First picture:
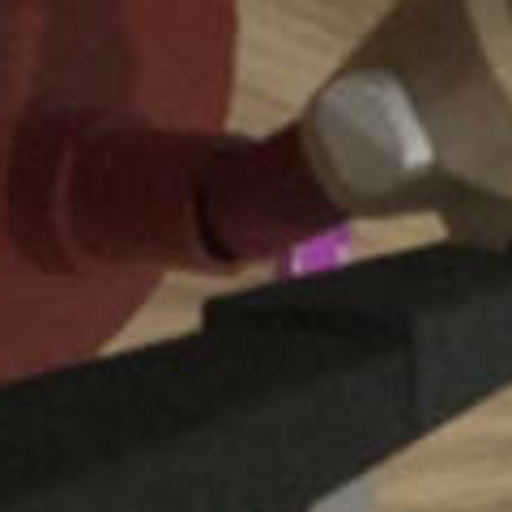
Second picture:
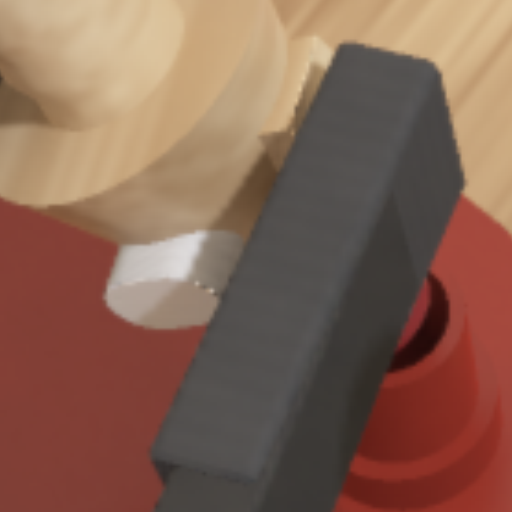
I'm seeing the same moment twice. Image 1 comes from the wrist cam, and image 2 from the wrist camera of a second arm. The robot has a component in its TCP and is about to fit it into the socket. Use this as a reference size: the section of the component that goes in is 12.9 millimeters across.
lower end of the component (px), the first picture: (245, 211)
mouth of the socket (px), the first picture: (232, 204)
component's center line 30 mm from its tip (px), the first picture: (451, 101)
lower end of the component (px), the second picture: (376, 313)
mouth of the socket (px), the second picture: (381, 314)
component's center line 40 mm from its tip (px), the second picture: (133, 80)
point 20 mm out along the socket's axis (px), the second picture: (357, 211)
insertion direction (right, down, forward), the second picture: [0.03, 0.51, 0.86]
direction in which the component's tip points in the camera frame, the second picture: [0.47, 0.54, 0.70]
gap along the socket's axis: 2.9 mm
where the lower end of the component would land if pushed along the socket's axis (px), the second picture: (379, 328)
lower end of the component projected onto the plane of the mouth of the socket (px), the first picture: (224, 209)
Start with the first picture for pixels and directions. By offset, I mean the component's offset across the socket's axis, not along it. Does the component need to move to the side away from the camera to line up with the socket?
Yes
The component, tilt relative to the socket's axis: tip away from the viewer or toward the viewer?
away
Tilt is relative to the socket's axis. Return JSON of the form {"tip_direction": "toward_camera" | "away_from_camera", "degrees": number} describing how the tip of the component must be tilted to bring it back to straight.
{"tip_direction": "toward_camera", "degrees": 7}
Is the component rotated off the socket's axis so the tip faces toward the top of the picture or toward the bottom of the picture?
down
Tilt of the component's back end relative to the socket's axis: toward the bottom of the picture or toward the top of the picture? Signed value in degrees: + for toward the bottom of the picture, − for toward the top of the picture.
-26
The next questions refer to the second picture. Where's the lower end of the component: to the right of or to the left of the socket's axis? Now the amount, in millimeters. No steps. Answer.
left, 0.4 mm
